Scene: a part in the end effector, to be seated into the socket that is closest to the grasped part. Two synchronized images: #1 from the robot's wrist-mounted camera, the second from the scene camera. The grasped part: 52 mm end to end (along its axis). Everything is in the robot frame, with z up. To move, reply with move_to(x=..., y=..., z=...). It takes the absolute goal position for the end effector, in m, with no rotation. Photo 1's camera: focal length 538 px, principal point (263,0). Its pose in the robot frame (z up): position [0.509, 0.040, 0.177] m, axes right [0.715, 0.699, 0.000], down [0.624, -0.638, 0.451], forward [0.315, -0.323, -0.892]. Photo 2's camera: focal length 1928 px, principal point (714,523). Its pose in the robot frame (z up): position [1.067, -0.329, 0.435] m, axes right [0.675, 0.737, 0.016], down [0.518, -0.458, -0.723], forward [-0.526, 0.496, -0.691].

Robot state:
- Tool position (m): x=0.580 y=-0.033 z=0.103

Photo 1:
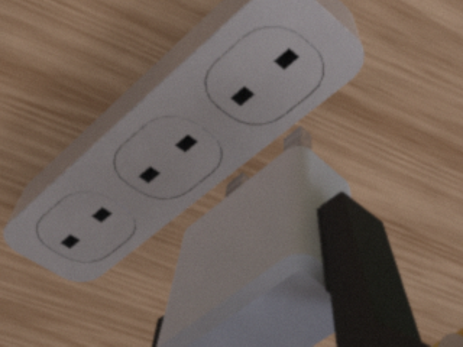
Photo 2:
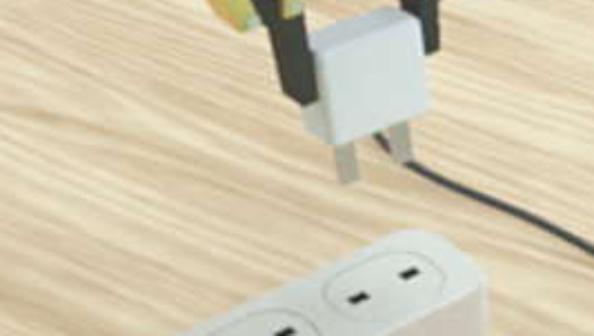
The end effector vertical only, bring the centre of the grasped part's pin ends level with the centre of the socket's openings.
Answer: move_to(x=0.580, y=-0.033, z=0.058)

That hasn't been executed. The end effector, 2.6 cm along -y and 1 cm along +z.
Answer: move_to(x=0.580, y=-0.059, z=0.113)
